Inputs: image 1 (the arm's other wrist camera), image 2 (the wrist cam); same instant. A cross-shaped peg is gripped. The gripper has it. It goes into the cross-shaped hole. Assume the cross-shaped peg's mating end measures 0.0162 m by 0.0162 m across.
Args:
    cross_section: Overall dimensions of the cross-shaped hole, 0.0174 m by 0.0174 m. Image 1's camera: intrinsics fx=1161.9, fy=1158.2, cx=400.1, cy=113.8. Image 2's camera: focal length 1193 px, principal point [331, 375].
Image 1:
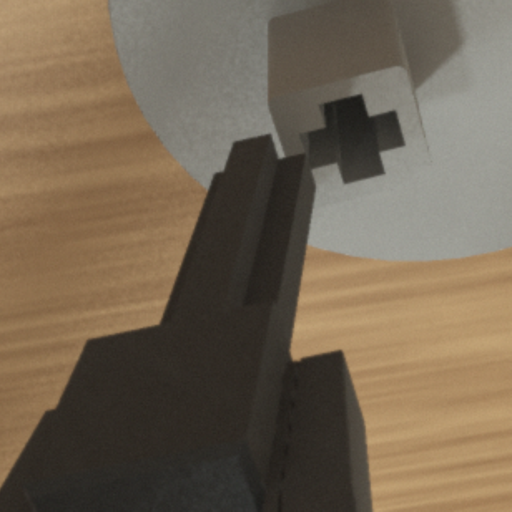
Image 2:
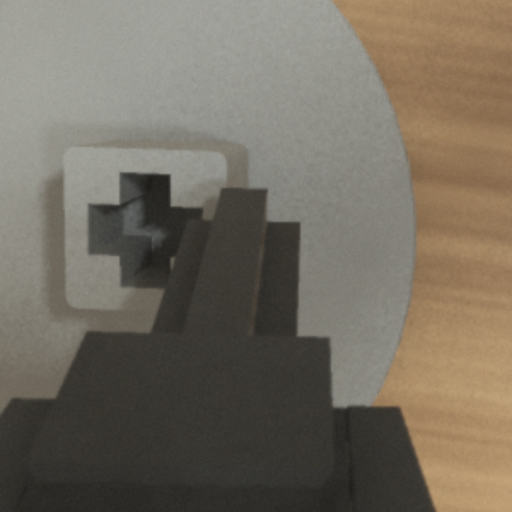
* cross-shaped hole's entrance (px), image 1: [352, 140]
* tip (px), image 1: [265, 179]
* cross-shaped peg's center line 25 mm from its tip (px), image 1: [247, 249]
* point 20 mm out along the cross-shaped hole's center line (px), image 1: [360, 206]
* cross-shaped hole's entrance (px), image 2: [145, 231]
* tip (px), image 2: [244, 242]
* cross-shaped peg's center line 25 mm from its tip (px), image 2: [233, 303]
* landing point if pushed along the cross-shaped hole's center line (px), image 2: [248, 237]
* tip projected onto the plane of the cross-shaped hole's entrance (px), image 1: [265, 160]
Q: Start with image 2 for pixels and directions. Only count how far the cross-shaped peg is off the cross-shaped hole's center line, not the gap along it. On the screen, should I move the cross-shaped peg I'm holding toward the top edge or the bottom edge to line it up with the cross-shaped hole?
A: top
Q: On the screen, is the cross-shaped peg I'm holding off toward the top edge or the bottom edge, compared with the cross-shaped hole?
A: bottom
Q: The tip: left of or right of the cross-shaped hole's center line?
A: right
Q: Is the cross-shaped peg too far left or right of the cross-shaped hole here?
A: right
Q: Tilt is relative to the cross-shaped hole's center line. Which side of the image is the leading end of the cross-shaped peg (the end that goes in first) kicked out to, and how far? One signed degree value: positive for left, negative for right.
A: 3°
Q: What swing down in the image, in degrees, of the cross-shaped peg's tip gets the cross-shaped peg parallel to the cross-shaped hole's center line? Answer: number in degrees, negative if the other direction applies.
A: 11
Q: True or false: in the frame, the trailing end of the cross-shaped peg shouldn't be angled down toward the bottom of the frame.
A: True
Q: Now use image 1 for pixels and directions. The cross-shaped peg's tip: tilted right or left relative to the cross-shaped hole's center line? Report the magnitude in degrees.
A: right, 6 degrees
